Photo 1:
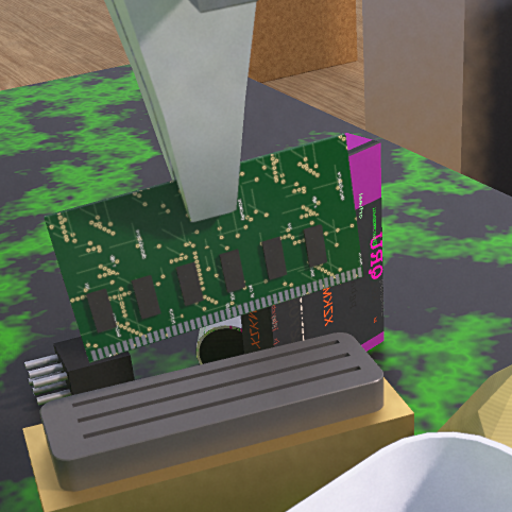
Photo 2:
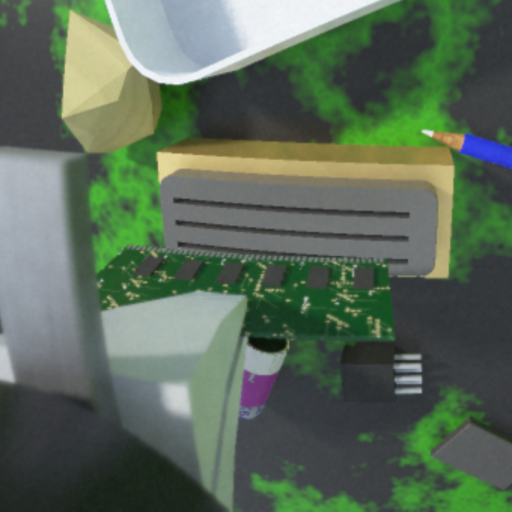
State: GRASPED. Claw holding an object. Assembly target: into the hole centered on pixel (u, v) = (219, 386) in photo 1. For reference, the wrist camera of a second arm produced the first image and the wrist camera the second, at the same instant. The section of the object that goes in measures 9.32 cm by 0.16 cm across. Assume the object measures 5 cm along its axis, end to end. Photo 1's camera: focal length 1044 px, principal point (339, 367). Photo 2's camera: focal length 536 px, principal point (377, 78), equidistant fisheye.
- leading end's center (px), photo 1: (230, 317)
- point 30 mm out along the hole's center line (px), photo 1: (209, 307)
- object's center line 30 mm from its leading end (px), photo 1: (213, 234)
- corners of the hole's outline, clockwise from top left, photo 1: (82, 417), (343, 353), (346, 356), (83, 421)
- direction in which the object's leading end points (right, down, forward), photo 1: [0.12, 0.82, 0.56]
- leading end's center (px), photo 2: (251, 256)
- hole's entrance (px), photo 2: (286, 232)
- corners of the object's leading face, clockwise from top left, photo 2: (134, 245), (380, 257), (380, 262), (134, 249)
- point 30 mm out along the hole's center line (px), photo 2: (265, 265)
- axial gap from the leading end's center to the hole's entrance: 25 mm
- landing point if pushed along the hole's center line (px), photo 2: (270, 230)
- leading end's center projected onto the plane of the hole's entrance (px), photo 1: (237, 382)
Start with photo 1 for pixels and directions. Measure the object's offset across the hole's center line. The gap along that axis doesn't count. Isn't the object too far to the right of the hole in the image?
Yes
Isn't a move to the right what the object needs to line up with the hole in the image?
No
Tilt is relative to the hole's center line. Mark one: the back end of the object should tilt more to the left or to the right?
right
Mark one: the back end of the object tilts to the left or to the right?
left
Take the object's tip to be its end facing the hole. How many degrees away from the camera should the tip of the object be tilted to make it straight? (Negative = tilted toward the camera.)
-2°
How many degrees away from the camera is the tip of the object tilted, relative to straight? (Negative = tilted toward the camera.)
2°
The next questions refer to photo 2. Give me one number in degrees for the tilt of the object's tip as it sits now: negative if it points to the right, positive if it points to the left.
+5°
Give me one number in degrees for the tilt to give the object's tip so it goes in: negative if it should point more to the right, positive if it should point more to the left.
-5°
